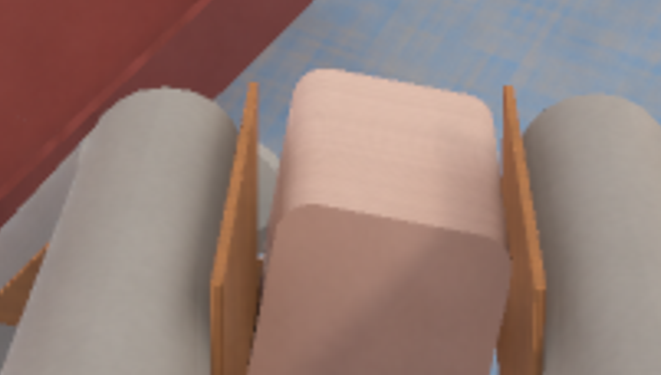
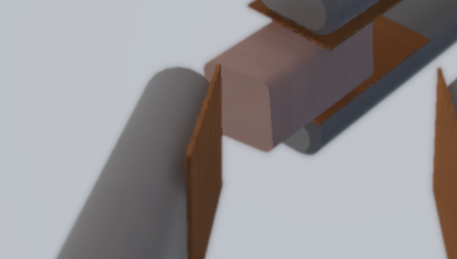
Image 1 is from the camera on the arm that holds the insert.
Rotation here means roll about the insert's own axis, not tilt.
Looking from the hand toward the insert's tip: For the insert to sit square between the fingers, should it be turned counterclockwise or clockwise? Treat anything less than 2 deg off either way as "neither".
Counterclockwise
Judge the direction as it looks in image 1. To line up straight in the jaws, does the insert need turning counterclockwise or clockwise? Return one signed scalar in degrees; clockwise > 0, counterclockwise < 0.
-10
